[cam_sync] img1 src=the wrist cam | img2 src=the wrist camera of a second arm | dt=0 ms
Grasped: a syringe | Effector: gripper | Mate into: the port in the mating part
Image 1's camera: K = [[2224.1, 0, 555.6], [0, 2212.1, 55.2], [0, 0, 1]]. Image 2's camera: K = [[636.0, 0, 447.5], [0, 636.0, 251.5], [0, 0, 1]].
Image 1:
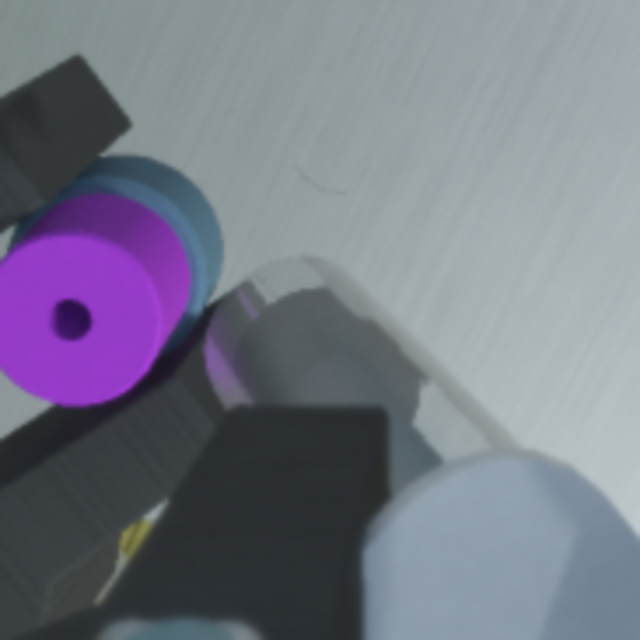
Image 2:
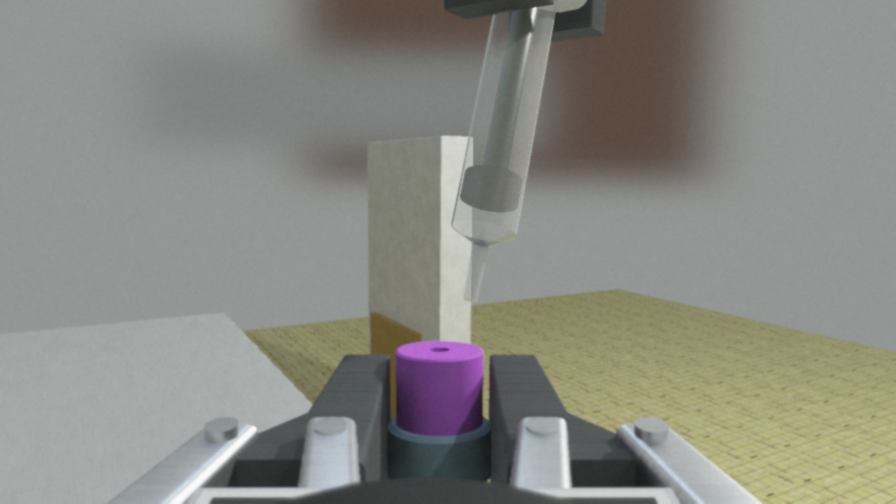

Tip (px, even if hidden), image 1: (256, 292)
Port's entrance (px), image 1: (70, 320)
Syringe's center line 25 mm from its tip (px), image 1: (324, 380)
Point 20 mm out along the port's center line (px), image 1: (9, 396)
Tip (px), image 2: (470, 300)
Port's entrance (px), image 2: (439, 349)
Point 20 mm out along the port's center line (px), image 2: (439, 241)
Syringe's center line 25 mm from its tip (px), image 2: (490, 190)
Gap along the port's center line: 0.0067 m
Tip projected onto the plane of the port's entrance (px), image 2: (470, 331)
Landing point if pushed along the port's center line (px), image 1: (268, 270)
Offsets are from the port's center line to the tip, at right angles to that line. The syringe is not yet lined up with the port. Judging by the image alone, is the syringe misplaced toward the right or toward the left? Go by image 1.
Toward the right
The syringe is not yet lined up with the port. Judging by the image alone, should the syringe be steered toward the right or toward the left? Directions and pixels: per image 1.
Toward the left
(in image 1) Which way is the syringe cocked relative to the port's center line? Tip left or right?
Left
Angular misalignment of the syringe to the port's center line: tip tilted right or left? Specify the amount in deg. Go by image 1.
Left, 20.7 deg
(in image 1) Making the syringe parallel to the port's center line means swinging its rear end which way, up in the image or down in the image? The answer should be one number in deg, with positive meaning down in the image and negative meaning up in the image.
+0.7
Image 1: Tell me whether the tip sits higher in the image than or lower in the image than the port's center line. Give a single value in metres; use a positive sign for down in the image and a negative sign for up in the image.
-0.0047
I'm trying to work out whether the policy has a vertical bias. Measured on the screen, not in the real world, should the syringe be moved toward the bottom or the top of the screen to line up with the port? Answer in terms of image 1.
Bottom
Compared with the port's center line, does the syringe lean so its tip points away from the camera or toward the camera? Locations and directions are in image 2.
Toward
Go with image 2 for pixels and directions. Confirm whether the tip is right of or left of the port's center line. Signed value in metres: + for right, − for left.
+0.0060
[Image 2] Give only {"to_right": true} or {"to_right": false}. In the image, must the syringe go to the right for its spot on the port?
{"to_right": false}
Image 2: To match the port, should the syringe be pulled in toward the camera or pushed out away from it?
Pulled in
